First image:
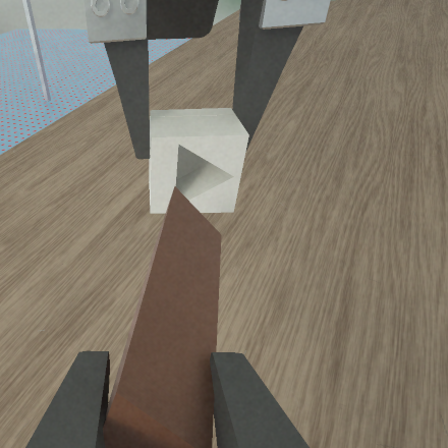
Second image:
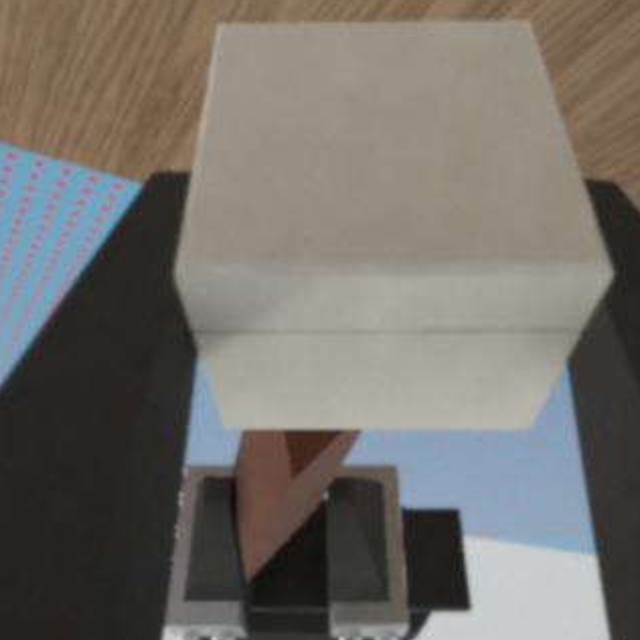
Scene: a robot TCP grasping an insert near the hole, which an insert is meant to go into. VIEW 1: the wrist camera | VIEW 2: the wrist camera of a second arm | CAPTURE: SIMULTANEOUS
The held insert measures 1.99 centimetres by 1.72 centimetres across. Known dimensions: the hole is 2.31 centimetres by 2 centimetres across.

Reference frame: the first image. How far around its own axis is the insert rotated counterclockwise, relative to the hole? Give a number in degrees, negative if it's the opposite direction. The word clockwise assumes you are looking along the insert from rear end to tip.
-14
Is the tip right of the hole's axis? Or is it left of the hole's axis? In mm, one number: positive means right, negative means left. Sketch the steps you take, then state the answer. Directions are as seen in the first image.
Tip at [183, 222], hole at [195, 177]
Gap along the axis ≈ 29.7 mm
Pushed straight in, it lands at [175, 178]
Its miss has a component of 19.4 px left
Scale that way ≈ 2.95 px/mm
Offset = 19.4 / 2.95 = 6.6 mm
Final answer: -6.6
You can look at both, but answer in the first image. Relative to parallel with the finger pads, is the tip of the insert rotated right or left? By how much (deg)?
11 degrees right
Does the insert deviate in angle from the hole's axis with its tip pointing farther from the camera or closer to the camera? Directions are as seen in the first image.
Farther
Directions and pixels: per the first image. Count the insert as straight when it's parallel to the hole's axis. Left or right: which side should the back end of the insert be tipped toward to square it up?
Right
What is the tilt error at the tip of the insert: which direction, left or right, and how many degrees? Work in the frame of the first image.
Right, 10°
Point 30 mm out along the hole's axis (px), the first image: [207, 222]
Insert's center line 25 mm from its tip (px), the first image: [172, 276]
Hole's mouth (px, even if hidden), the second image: [369, 302]
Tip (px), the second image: [317, 397]
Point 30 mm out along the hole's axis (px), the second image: [363, 400]
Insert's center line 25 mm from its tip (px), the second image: [292, 455]
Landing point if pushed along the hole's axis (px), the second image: [311, 300]
